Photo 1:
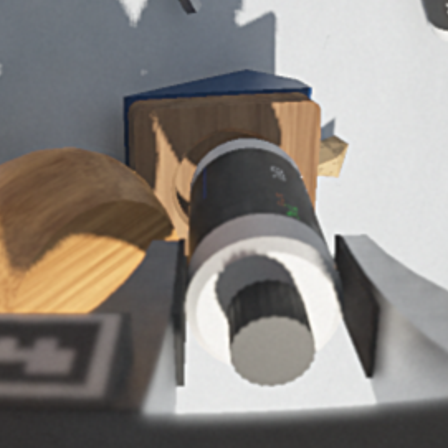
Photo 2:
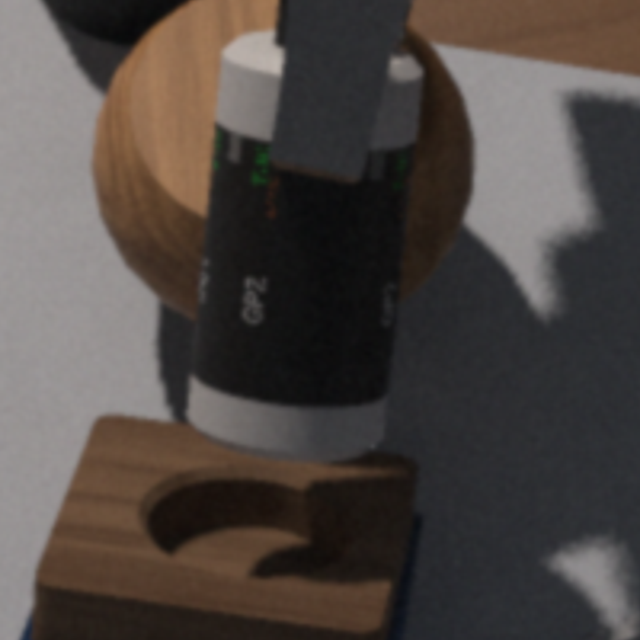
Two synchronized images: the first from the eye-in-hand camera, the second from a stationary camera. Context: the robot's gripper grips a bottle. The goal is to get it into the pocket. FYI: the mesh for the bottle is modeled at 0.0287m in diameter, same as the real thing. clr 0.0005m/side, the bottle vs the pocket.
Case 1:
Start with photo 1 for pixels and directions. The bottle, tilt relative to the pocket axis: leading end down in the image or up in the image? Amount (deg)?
1° up
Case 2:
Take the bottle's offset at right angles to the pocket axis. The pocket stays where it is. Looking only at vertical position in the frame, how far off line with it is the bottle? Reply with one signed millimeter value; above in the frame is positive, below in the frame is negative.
+4.1 mm
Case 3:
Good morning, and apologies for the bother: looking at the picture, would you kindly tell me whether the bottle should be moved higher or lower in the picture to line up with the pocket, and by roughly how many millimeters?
Lower, by 4.1 mm
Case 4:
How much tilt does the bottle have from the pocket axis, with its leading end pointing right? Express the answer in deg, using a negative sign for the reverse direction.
14
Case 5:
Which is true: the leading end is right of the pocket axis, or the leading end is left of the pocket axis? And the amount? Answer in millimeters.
0.1 mm right
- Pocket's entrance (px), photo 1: (229, 184)
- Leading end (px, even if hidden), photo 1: (246, 190)
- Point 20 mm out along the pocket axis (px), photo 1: (251, 213)
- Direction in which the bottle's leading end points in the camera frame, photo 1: [-0.01, -0.36, 0.93]
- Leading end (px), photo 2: (284, 437)
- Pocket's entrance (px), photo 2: (248, 520)
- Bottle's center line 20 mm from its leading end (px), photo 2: (297, 304)
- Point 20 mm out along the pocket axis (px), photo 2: (259, 401)
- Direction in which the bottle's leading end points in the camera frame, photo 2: [-0.10, 0.96, 0.26]
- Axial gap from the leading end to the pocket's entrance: 14.7 mm
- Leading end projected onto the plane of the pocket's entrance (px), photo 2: (276, 524)
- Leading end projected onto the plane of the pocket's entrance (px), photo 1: (230, 170)
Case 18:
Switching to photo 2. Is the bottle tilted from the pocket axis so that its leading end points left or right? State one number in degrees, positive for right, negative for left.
-1
